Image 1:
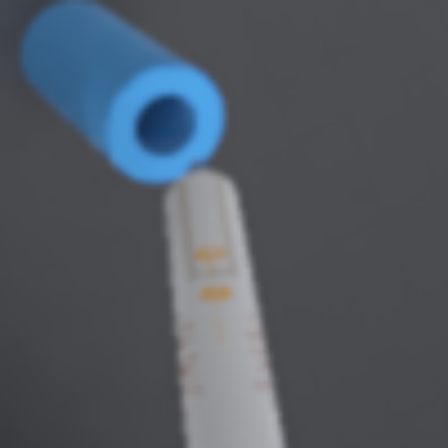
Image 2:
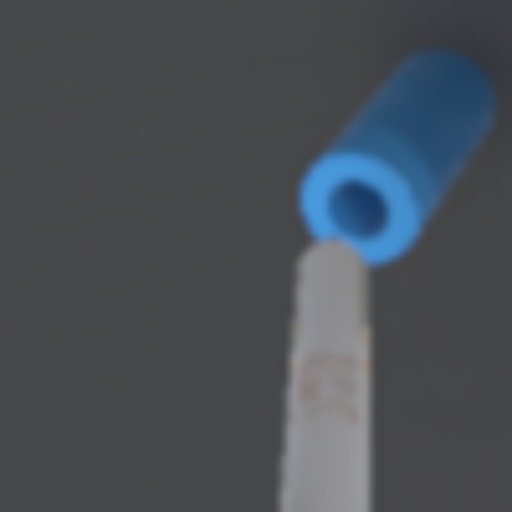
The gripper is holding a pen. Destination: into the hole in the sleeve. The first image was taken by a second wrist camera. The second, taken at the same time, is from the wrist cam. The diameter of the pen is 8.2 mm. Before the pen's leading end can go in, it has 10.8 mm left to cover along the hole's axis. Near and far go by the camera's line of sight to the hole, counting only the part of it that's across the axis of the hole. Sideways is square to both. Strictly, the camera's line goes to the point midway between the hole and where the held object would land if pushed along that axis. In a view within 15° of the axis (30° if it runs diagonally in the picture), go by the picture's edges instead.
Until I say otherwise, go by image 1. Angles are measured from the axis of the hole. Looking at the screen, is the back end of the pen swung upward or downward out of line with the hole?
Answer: downward
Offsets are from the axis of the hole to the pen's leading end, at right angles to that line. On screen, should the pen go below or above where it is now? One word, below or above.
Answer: above
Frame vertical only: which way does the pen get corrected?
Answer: Toward the top
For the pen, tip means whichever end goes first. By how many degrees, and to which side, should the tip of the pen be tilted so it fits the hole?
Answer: 19° to the left
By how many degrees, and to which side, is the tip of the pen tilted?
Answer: 19° to the right
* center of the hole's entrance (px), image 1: (166, 125)
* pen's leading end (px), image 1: (195, 161)
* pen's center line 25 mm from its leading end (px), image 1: (209, 264)
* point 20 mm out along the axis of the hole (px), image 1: (230, 174)
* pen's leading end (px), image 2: (333, 238)
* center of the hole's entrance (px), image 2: (358, 210)
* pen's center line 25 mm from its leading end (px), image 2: (331, 323)
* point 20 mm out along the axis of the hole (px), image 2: (303, 281)
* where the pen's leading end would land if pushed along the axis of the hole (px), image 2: (362, 201)
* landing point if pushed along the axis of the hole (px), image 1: (162, 136)
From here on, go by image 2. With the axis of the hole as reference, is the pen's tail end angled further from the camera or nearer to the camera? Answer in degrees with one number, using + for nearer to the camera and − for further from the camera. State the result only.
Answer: 16
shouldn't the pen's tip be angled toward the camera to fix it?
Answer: yes
